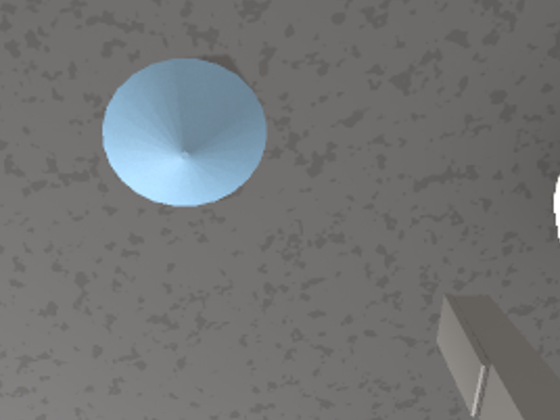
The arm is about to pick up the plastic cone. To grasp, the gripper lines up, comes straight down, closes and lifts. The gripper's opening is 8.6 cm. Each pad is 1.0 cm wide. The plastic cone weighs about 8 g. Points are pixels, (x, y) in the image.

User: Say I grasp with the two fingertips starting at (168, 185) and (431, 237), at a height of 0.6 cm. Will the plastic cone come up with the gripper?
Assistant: No
